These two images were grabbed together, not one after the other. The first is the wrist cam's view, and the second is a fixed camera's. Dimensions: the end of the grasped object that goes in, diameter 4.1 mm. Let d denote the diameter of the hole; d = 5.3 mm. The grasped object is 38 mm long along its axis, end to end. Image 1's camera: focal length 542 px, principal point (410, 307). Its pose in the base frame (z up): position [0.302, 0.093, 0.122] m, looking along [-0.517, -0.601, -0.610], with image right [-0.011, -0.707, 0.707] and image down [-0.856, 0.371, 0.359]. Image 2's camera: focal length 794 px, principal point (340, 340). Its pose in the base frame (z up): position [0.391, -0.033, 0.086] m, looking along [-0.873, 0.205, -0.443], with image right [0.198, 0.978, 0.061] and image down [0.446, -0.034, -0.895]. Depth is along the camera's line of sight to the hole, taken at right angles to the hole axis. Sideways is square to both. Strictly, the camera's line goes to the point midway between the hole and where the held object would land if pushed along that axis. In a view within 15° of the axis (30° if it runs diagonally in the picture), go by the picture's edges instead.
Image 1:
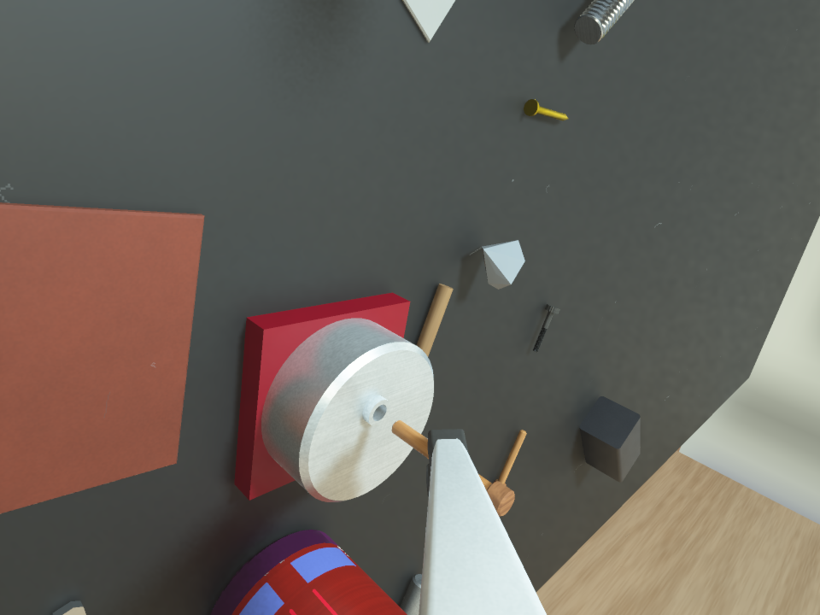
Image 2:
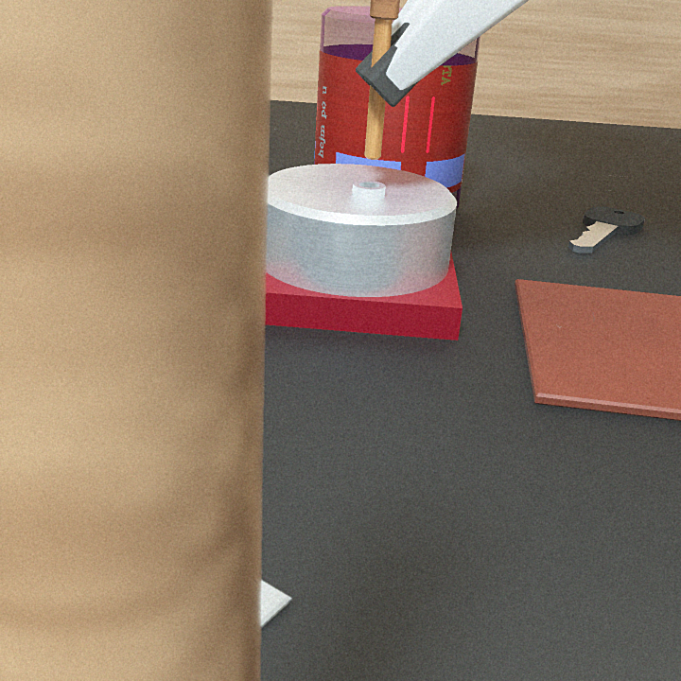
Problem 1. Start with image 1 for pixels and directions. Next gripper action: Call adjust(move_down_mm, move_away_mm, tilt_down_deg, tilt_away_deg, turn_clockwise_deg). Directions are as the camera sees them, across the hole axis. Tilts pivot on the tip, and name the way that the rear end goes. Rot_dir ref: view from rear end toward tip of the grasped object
adjust(-0.4, 0.1, 0, 0, 0)
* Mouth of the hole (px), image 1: (379, 412)
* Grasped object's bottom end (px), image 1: (395, 425)
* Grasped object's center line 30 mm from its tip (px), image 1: (480, 485)
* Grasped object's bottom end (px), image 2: (372, 158)
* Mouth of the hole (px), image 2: (369, 184)
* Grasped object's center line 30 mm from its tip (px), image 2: (382, 32)
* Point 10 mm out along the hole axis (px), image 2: (372, 145)
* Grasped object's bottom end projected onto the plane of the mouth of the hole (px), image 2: (370, 184)
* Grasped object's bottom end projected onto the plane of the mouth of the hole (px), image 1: (379, 413)
